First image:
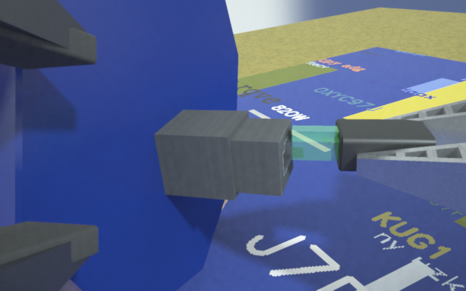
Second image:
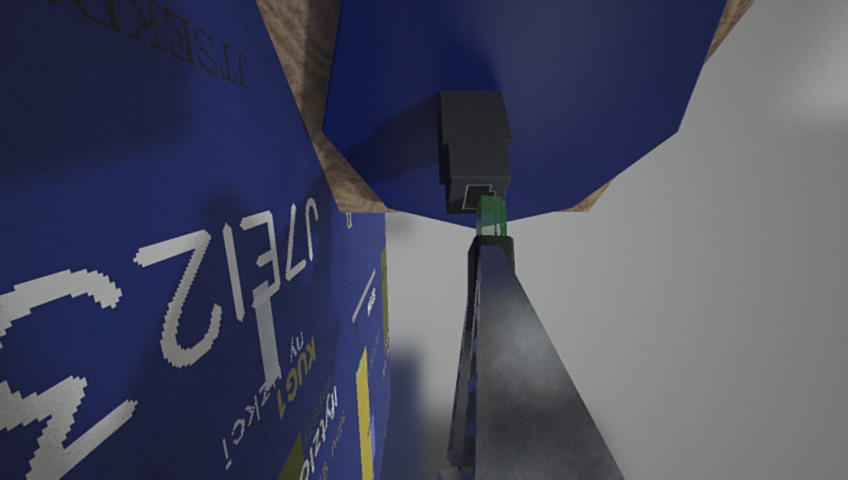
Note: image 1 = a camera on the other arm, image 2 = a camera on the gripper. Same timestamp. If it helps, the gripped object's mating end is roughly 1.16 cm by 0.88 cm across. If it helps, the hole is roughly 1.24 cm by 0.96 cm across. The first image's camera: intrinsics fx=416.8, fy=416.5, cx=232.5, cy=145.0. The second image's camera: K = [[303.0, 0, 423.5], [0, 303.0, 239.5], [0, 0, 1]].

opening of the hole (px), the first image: (287, 156)
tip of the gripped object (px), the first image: (291, 143)
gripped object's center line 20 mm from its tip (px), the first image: (352, 144)
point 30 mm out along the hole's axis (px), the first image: (381, 161)
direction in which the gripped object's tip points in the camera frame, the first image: [-0.99, -0.02, 0.13]
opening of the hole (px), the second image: (476, 197)
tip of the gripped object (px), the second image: (487, 203)
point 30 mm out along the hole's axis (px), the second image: (486, 278)
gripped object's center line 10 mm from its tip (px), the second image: (488, 230)
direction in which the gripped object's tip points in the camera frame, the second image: [0.05, -0.94, 0.34]
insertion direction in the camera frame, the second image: [0.00, -0.86, 0.51]
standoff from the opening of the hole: 1.4 mm
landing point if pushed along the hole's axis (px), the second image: (487, 200)
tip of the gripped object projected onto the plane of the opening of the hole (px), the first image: (287, 143)
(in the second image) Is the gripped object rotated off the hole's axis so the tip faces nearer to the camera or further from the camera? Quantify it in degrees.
10° nearer
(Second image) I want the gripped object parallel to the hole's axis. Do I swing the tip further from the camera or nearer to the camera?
further
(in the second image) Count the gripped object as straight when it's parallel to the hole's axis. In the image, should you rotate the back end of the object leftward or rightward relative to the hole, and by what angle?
Rightward, 6°
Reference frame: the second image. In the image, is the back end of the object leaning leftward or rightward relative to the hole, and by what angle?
Leftward, 6°
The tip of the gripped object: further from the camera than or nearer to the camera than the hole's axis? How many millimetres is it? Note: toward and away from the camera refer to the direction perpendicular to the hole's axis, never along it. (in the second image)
2.6 mm further
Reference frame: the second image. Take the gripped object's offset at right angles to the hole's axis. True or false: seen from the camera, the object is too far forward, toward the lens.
False
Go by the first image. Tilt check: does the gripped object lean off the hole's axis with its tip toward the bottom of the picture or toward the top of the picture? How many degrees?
2° down
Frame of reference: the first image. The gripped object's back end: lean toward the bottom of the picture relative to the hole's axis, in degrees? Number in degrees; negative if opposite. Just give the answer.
-2
